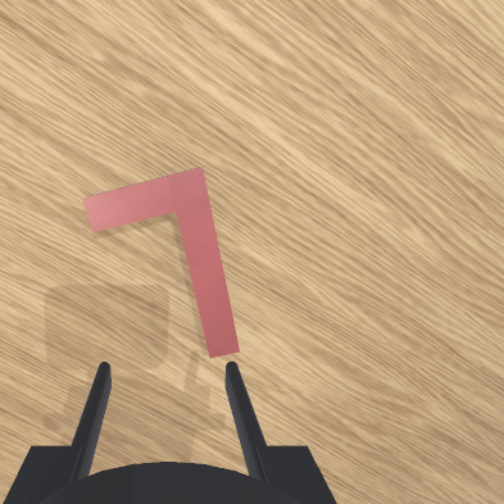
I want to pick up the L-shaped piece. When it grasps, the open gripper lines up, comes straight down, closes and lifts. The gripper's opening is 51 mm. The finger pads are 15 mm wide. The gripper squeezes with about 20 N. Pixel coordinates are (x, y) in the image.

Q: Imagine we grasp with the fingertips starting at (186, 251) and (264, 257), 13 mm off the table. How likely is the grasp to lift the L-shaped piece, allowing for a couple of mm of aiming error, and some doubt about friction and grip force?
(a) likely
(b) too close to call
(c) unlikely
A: c
